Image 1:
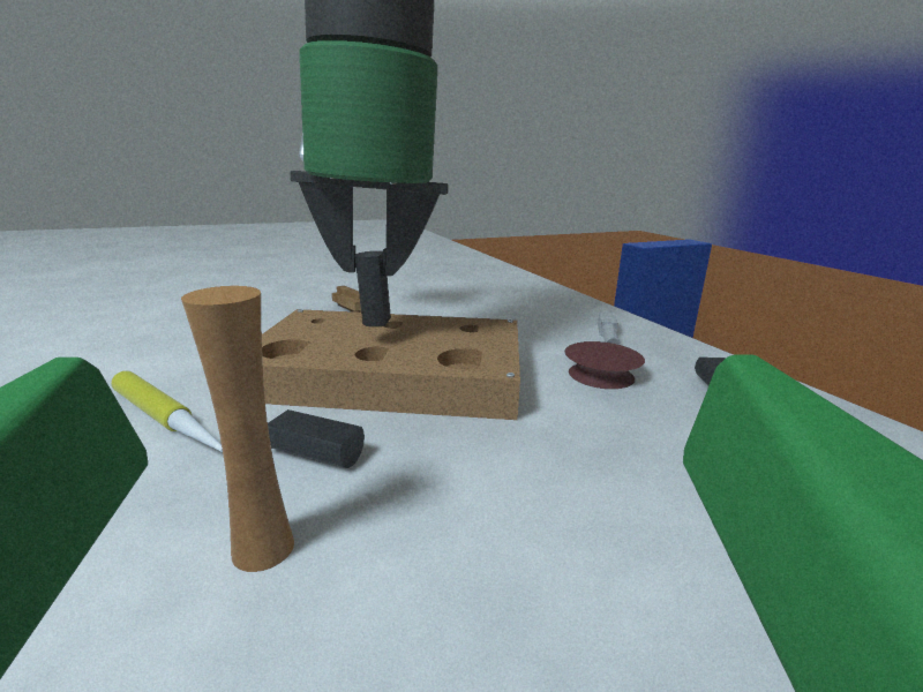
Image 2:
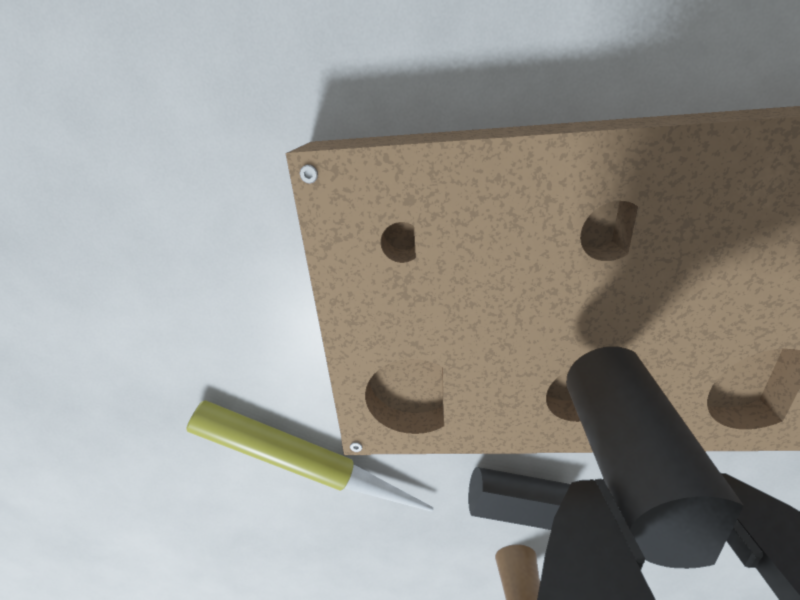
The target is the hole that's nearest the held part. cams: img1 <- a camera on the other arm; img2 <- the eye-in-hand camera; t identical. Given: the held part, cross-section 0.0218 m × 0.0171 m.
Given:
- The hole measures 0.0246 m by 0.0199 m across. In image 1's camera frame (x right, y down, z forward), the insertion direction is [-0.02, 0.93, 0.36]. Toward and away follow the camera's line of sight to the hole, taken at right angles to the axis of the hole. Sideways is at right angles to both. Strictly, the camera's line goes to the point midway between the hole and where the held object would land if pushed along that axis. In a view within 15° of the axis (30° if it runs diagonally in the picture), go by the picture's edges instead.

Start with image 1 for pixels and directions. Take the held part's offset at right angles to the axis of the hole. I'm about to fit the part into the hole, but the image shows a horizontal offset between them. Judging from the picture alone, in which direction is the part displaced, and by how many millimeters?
Right, 3.9 mm.
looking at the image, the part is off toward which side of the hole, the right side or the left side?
the right side
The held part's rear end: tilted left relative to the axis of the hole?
yes
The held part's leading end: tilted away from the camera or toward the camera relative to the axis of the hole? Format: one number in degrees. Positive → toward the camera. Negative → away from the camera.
+1
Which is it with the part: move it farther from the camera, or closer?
Move it closer to the camera, 19.3 mm.
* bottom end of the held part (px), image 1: (379, 321)
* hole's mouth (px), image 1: (374, 353)
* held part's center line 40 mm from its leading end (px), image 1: (373, 262)
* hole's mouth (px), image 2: (582, 395)
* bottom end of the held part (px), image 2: (606, 377)
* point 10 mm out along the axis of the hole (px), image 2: (593, 416)
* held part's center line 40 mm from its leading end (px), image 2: (676, 507)
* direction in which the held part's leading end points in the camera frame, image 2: [0.11, -0.47, 0.88]
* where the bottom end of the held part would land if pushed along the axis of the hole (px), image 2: (587, 347)
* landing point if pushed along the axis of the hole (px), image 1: (379, 342)
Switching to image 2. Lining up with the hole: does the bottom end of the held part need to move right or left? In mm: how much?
left, 8.6 mm
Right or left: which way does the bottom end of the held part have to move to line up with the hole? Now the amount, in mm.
left, 8.6 mm
